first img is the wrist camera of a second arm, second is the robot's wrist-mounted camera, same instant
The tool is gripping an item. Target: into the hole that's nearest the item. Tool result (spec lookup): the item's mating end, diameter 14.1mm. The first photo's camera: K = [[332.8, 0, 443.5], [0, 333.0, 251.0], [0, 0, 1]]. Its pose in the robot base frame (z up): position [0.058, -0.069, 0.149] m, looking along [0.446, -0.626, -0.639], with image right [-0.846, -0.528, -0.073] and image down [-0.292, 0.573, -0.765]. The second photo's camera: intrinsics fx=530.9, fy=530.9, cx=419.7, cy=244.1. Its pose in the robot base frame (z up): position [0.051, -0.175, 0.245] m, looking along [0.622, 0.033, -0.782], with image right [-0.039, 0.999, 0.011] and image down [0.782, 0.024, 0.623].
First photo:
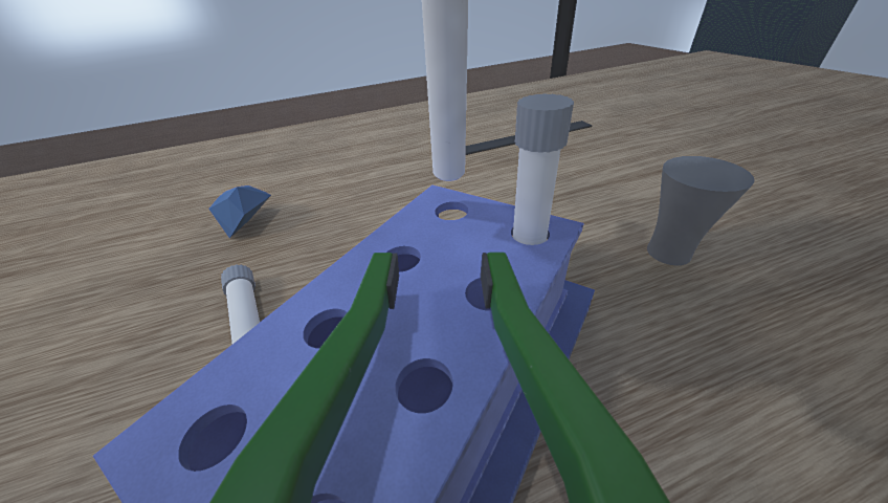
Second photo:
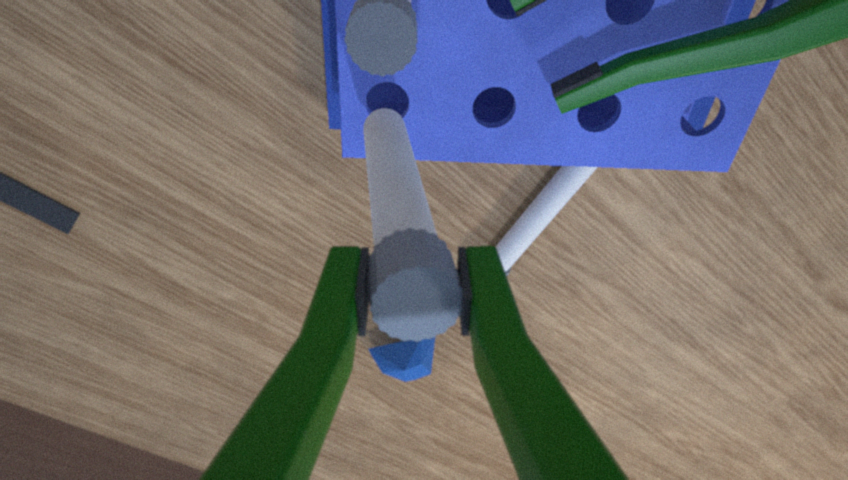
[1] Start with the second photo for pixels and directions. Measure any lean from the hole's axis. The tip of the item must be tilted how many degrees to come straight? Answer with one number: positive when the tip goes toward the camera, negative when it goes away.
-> +7°

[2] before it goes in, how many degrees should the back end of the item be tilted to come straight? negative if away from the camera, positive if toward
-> -7°

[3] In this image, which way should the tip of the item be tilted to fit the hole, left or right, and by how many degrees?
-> Right, 6 degrees

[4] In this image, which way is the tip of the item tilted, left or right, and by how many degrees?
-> Left, 6 degrees

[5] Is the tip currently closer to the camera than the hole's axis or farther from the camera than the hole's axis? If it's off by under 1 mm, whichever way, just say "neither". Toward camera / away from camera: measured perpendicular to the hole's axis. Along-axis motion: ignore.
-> neither
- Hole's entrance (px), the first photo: (451, 210)
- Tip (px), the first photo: (449, 172)
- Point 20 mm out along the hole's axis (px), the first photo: (448, 172)
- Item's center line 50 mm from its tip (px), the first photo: (446, 44)
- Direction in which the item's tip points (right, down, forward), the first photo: [0.03, 0.66, 0.75]
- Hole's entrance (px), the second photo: (387, 103)
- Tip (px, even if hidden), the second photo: (384, 128)
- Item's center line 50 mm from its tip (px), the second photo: (396, 195)
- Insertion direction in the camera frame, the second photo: [-0.01, -0.62, 0.78]
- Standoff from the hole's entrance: 20 mm
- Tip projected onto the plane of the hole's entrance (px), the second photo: (386, 103)
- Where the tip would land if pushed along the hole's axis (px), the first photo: (451, 210)

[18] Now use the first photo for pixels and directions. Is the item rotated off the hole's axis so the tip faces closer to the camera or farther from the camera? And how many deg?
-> Farther, 9 deg
